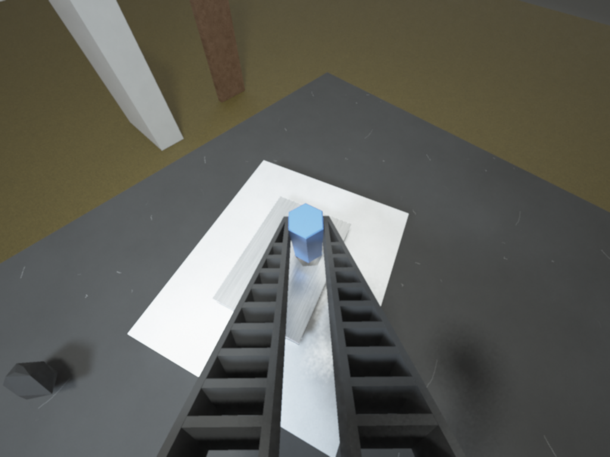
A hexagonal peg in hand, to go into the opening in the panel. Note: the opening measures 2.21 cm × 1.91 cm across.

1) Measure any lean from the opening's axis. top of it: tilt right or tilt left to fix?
right
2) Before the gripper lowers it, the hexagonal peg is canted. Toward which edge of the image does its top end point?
Left
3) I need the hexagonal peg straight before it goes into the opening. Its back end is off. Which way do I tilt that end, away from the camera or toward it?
Away from the camera.
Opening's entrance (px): (309, 254)
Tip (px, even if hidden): (308, 248)
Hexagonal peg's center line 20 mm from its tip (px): (307, 238)
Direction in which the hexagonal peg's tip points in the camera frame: [0.04, 0.40, 0.91]
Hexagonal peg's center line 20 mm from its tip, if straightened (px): (309, 234)
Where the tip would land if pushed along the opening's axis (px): (307, 256)
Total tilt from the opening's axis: 8°
